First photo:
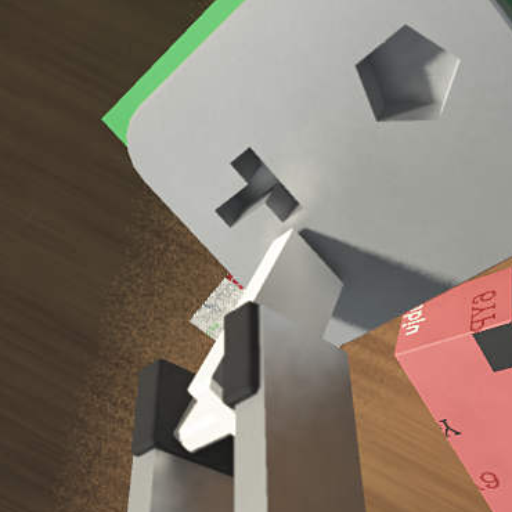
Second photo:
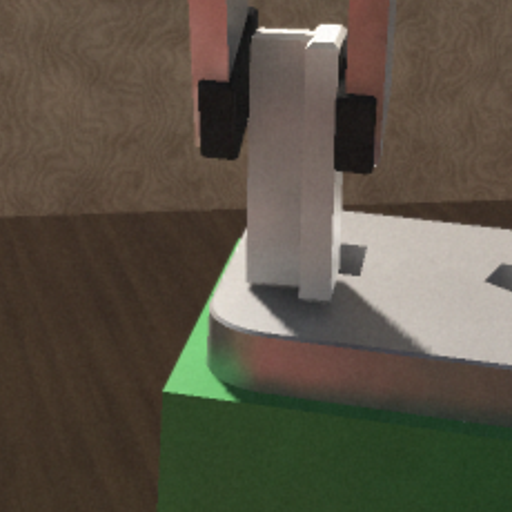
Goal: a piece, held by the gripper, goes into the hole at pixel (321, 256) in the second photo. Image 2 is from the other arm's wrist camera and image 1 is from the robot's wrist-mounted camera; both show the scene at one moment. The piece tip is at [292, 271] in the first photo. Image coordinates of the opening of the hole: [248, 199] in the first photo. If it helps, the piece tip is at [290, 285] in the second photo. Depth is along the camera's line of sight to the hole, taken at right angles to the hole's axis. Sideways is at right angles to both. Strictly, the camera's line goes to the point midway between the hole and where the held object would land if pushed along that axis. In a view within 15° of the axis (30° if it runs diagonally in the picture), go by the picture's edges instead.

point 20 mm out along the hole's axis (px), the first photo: [210, 255]
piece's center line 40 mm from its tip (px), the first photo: [214, 425]
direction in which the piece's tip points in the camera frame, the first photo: [0.33, -0.55, 0.77]
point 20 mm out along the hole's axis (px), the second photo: [330, 142]
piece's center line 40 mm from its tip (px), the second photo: [297, 40]
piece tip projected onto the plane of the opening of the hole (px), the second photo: [290, 287]
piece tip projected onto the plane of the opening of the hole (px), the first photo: [292, 270]
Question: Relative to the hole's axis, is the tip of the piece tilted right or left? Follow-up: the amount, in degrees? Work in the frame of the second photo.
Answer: right, 2°
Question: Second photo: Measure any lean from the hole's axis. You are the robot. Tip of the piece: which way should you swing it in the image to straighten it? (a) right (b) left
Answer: b
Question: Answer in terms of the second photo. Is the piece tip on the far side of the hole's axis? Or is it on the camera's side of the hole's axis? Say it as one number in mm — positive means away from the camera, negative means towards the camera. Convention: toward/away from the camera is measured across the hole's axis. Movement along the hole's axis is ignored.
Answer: -15.2
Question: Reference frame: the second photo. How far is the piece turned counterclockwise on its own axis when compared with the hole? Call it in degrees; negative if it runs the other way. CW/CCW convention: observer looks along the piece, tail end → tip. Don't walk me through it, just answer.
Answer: 0
